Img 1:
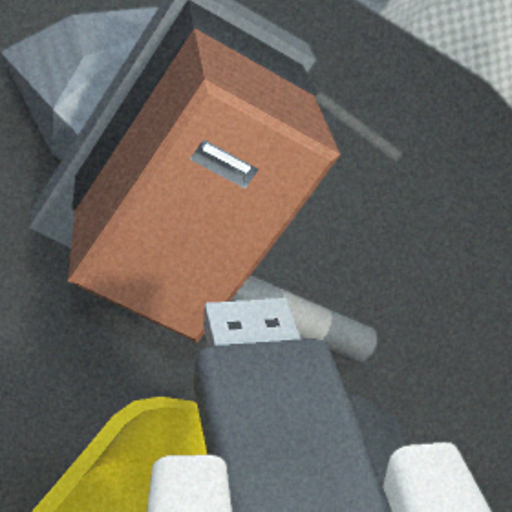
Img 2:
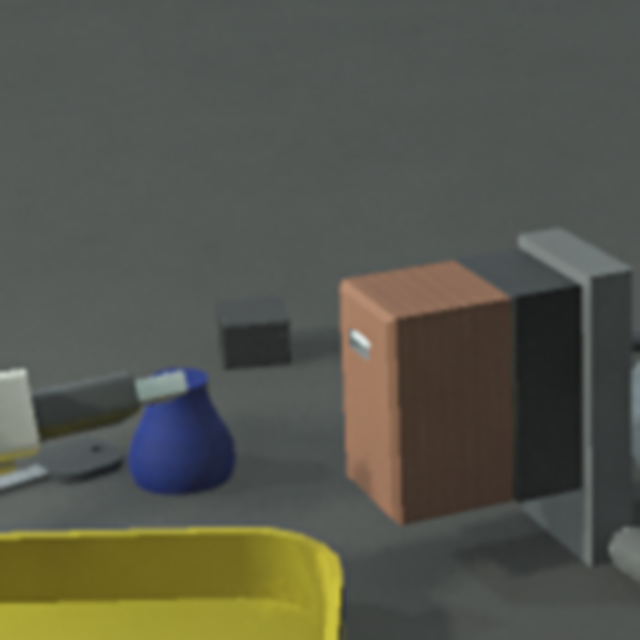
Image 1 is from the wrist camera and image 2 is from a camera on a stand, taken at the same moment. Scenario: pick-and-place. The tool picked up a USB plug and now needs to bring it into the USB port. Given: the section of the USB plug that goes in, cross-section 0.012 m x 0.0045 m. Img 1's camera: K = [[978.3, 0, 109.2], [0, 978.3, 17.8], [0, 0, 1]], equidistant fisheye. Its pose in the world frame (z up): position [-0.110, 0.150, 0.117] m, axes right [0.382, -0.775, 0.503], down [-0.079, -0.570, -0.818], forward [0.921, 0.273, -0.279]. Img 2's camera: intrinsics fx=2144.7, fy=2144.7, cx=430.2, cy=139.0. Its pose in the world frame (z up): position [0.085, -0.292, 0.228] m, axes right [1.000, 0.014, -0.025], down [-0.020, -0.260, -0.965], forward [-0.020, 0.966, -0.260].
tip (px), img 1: (244, 311)
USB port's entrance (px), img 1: (224, 164)
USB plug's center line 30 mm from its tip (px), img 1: (288, 462)
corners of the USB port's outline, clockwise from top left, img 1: (203, 139), (259, 169), (245, 188), (189, 159)
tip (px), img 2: (176, 386)
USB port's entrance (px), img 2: (358, 344)
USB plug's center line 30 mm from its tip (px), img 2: (46, 415)
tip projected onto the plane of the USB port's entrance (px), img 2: (359, 353)
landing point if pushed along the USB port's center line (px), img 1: (219, 173)

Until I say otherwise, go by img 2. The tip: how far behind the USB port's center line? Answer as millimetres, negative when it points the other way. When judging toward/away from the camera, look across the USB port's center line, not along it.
0.5

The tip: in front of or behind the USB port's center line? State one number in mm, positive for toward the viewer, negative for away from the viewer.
-0.5

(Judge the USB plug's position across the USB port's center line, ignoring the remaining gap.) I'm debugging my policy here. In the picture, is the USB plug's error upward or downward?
Downward

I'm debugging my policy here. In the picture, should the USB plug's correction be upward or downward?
Upward

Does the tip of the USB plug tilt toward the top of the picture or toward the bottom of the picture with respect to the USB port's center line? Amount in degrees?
up, 2.1 deg

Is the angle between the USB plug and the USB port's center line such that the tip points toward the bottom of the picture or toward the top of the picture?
up

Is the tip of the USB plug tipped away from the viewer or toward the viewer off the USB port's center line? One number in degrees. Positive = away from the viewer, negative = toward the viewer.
5.1

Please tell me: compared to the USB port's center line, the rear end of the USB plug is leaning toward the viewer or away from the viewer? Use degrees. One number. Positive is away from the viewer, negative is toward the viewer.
-5.1

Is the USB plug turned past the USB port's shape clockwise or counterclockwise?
counterclockwise

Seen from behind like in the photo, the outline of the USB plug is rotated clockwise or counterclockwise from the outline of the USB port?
counterclockwise

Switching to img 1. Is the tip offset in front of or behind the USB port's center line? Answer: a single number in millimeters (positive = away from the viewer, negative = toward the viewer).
1.7

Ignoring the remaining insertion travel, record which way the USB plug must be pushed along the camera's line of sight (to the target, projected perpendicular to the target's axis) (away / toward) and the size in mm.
Toward, 1.7 mm

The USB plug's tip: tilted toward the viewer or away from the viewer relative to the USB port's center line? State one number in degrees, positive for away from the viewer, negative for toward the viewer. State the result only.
-3.8

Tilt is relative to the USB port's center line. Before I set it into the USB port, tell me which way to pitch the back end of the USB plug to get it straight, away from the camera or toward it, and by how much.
Toward the camera by 3.8°
